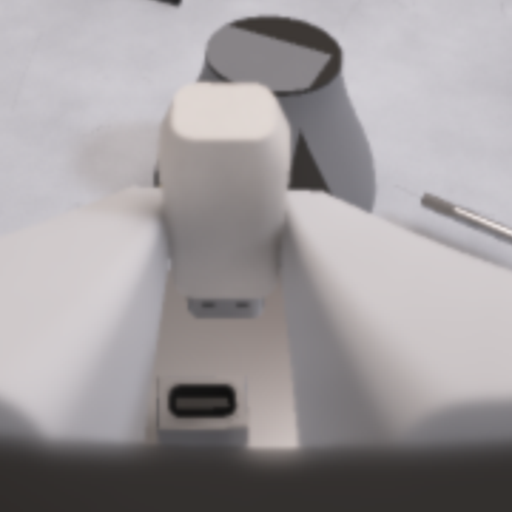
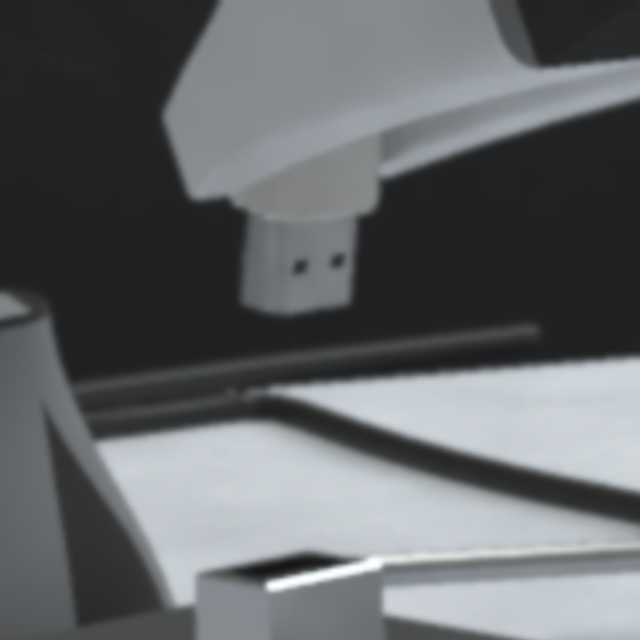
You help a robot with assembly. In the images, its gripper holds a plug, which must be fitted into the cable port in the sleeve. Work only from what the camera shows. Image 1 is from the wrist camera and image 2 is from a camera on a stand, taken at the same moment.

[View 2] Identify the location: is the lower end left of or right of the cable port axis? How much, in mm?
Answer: Right, 2.0 mm
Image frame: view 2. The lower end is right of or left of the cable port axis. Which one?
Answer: Right
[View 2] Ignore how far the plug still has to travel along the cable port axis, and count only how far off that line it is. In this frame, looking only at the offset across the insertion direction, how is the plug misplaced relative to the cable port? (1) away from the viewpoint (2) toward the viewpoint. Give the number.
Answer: 1
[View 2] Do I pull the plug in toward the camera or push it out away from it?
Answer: Pull it in toward the camera, 4.1 mm.
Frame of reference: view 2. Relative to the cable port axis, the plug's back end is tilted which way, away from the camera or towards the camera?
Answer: Towards
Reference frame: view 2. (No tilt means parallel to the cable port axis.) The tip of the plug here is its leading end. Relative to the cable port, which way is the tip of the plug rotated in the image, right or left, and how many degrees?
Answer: Left, 7 degrees
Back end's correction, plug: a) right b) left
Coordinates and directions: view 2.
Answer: b
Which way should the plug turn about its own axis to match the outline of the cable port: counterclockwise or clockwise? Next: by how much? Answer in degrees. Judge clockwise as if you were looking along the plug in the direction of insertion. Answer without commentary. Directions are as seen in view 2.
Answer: Counterclockwise, 3°
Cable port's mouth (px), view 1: (202,400)
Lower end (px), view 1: (225,300)
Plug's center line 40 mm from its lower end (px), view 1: (224,153)
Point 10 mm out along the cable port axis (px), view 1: (201,373)
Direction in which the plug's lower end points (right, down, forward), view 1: [-0.03, 0.59, 0.80]
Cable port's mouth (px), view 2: (288,566)
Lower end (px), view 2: (294,300)
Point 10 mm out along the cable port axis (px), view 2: (284,480)
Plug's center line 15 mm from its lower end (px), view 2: (305,173)
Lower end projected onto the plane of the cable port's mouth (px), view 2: (305,559)
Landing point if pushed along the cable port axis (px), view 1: (223,393)
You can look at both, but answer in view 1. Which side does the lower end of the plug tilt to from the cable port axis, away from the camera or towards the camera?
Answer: Away
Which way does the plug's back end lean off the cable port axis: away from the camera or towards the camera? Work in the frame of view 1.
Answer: Towards
